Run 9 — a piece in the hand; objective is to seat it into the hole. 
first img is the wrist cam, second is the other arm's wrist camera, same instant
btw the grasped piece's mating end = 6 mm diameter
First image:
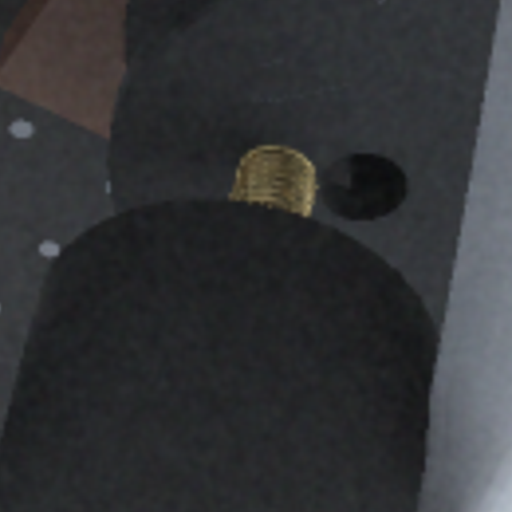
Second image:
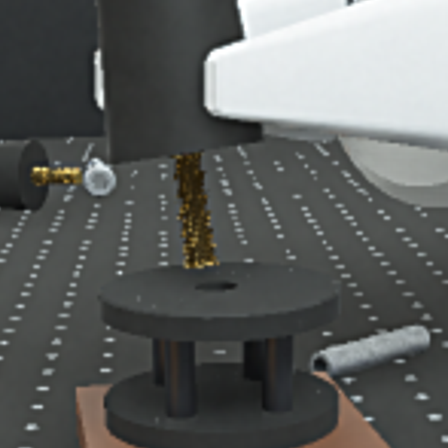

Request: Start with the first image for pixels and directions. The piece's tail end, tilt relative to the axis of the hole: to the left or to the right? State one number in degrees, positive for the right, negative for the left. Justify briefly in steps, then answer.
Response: Tip at (277, 173)
20 mm back along its center line: (233, 367)
If it were straight, that would be at (284, 370)
The difference has a component of 50.9 px to the left
At about 15.7 px/mm, that's 50.9 / 15.7 = 3.2 mm
Its tail end leans asin(3.2 / 20) = 9° that way, so its tip points to the right
=> -9

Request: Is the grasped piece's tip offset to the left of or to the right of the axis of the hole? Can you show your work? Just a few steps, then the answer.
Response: Tip at (277, 173), hole at (362, 187)
Gap along the axis ≈ 2.1 mm
Pushed straight in, it lands at (277, 156)
Its miss has a component of 83.2 px to the left
Scale that way ≈ 13.1 px/mm
Offset = 83.2 / 13.1 = 6.4 mm
=> left

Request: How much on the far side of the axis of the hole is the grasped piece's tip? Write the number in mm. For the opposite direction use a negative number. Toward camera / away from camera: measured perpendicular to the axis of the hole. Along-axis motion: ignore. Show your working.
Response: The first image: tip at (277, 173), hole at (362, 187)
The second image: tip at (201, 265), hole at (216, 286)
Let g be the gap along the axis, d the offset away from the first image's camera, and s the offset to the right in the first image
s ≈ -6.4 mm
In the first image it looks -1.7 mm out along the axis: 0.64 g + 0.77 d + 0.04 s = -1.7
In the second image it looks 3.6 mm out along the axis: 0.98 g - 0.17 d - 0.14 s = 3.6
Solving: g = 2.1 mm, d = -3.6 mm
=> -3.6

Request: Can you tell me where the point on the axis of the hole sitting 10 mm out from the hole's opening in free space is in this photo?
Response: (372, 275)

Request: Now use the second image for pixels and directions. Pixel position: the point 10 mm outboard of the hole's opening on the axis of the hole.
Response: (215, 226)

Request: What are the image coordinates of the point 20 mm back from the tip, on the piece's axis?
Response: (185, 146)

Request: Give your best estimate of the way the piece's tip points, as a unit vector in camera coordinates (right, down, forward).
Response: [0.15, 0.96, 0.22]

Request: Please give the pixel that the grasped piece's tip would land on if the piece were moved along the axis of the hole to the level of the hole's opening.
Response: (201, 277)
